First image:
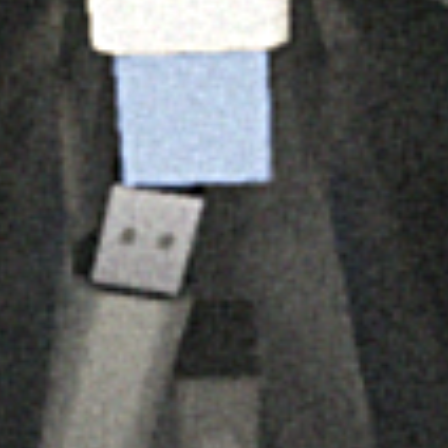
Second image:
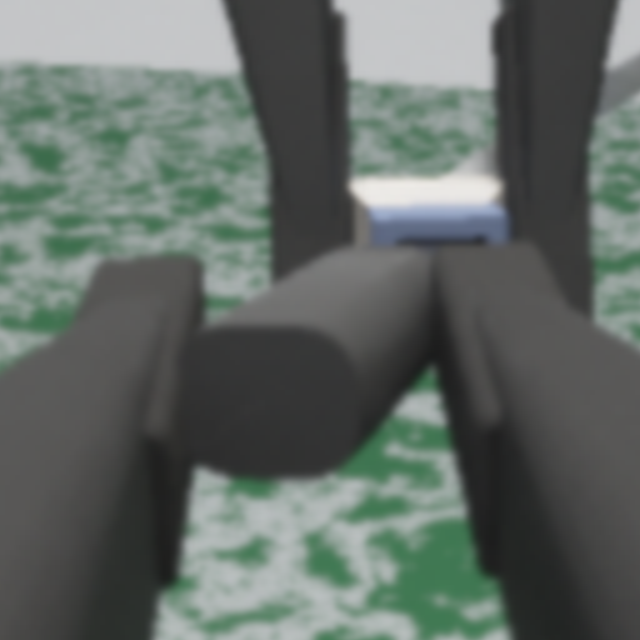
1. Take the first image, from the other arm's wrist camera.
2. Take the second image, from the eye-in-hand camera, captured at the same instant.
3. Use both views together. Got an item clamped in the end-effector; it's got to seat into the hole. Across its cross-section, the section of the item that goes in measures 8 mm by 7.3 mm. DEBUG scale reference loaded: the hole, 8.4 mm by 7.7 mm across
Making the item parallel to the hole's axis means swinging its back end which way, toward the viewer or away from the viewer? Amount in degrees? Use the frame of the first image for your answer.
0°
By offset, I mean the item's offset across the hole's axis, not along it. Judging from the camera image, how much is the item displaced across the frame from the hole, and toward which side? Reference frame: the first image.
3 mm toward the left
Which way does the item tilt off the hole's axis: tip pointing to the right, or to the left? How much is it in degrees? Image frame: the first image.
right, 14°
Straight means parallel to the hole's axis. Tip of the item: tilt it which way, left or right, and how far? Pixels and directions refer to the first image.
14° to the left
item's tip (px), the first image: (159,166)
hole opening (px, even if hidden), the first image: (195,143)
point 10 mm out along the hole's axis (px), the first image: (198,229)
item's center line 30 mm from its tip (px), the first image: (102,390)
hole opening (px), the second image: (442,279)
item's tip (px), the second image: (407,285)
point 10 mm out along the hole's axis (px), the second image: (452,296)
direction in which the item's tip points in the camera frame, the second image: [0.23, -0.16, 0.96]
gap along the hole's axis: 2 mm
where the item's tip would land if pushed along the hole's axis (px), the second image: (406,281)
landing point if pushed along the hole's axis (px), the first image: (158,144)
